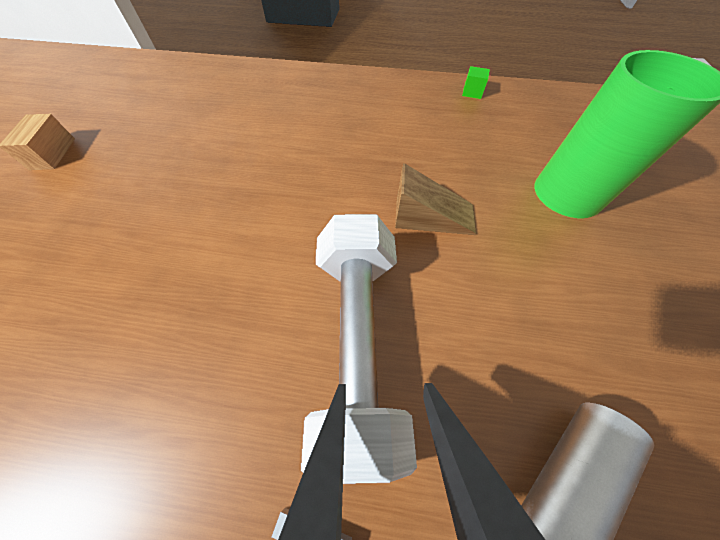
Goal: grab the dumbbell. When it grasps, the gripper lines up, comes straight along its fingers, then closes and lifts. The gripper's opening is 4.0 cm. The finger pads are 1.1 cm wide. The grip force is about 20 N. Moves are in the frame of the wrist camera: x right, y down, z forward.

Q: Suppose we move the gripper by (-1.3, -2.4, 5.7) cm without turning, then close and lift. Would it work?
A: Yes

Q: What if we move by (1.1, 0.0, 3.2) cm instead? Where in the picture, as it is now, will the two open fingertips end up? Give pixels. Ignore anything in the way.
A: (365, 368) and (429, 367)

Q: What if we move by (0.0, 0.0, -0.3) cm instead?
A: (345, 392) and (424, 391)

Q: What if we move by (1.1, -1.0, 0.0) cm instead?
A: (367, 369) and (444, 369)

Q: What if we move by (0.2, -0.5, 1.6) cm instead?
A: (350, 368) and (420, 368)

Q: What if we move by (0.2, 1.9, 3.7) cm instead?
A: (352, 395) and (414, 394)

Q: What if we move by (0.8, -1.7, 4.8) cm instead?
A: (360, 335) and (418, 335)

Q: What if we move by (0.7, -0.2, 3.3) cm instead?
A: (359, 364) and (423, 364)

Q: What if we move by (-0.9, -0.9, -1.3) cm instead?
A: (324, 382) and (409, 382)
